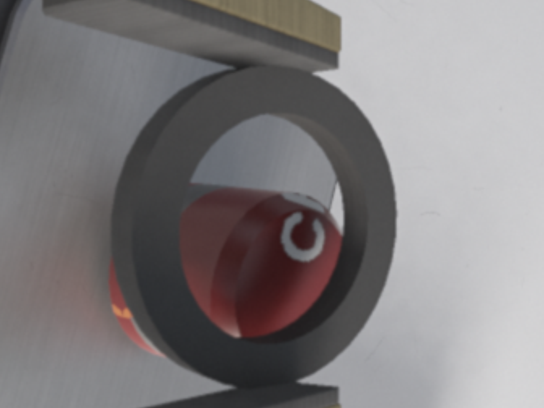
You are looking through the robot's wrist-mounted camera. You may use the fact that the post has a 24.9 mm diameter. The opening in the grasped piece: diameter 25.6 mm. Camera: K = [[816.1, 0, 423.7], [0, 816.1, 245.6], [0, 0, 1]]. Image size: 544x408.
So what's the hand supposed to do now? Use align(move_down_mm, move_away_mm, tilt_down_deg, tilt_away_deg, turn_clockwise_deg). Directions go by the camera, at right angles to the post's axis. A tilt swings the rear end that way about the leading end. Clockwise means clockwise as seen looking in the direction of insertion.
align(6.9, 11.0, -1, 8, 0)
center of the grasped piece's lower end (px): (258, 226)
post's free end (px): (298, 291)
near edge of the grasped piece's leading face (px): (112, 196)
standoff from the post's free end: 2.5 mm
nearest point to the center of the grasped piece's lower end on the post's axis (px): (312, 294)
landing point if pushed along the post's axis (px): (243, 224)
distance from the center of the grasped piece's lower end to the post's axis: 13.0 mm
